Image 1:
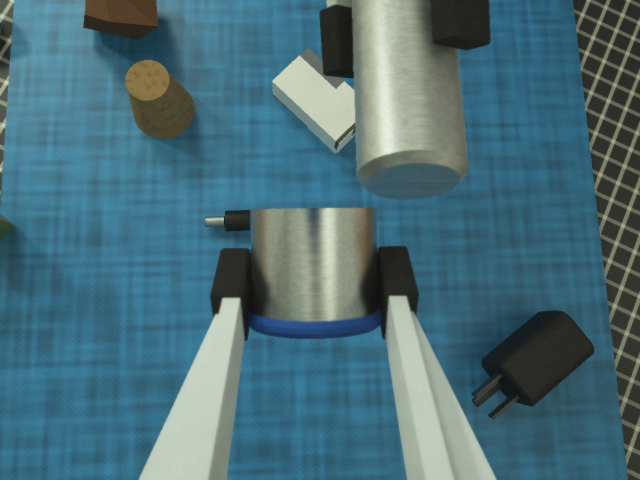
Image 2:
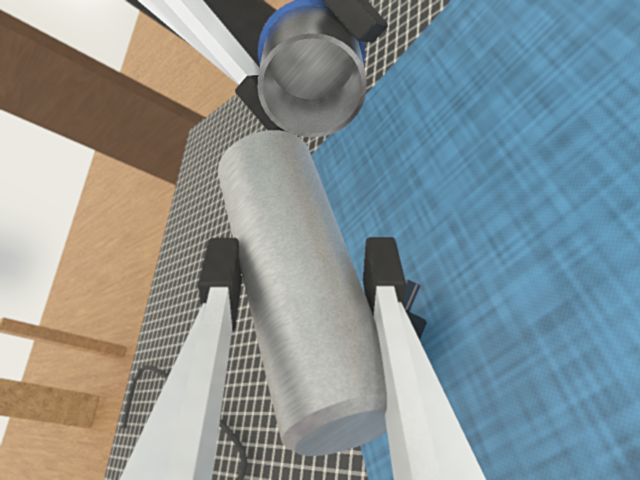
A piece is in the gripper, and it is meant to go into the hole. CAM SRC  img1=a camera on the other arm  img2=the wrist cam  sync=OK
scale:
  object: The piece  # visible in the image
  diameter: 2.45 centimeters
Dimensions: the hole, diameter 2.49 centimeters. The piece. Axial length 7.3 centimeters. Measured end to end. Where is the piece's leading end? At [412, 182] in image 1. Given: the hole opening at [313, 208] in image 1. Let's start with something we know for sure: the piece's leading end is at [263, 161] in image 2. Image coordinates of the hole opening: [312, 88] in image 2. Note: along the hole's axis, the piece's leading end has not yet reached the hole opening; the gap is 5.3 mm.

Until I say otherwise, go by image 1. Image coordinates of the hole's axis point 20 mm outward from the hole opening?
[312, 115]
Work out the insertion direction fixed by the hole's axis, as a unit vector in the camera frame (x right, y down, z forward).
[0.01, 1.00, 0.05]
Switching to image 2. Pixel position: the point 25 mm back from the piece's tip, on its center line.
[286, 234]
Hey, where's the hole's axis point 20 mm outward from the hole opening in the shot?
[313, 125]
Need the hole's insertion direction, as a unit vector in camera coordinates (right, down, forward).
[-0.01, -0.62, 0.78]
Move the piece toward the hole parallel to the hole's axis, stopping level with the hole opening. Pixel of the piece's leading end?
[264, 151]
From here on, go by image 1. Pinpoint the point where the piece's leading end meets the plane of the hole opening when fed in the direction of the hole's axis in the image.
[412, 207]
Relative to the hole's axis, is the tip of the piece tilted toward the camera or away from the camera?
toward
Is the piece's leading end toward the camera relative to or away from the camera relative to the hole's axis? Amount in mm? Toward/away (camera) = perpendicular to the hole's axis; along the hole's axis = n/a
4.2 mm away
